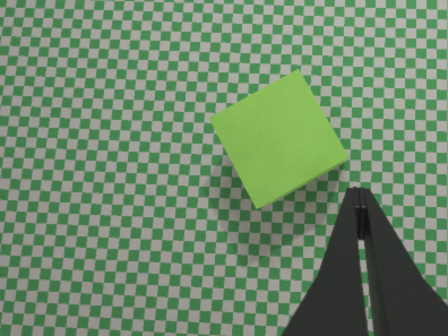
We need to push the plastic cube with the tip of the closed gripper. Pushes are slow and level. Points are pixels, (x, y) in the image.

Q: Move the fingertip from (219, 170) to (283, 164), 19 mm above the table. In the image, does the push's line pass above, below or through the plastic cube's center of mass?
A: Below it

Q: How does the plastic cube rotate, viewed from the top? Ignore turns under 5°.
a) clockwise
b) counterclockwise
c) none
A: b
